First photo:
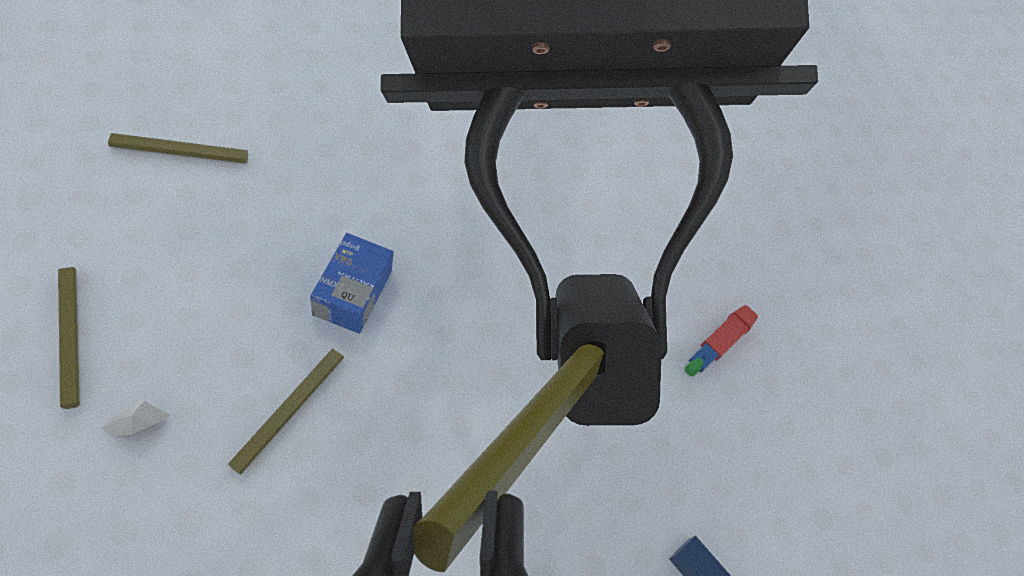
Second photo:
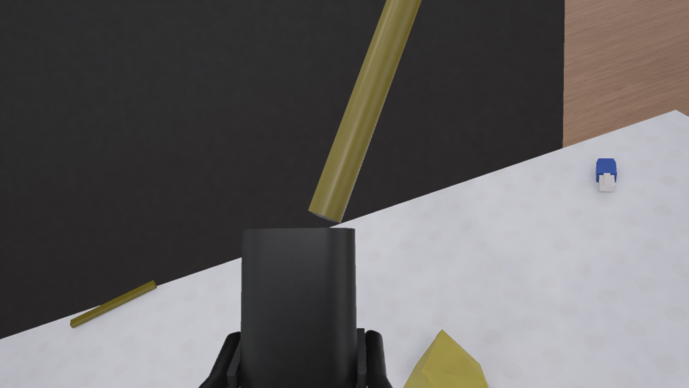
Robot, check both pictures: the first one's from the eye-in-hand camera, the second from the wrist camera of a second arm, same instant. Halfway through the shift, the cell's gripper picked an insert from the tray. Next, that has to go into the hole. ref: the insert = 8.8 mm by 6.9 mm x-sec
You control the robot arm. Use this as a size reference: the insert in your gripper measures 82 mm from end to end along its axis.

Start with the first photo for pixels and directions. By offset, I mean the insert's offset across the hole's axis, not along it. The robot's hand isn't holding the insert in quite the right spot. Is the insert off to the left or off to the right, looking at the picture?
It's off to the left.

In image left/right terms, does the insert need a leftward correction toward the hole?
No

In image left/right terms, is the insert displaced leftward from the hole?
Yes

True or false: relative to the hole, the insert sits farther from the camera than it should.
False

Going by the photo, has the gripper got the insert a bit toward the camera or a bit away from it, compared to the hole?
A bit toward the camera, 0.7 mm.

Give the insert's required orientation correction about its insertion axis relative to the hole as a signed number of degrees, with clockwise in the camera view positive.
-16°

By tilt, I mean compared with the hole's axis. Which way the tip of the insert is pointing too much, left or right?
It points too much to the right.
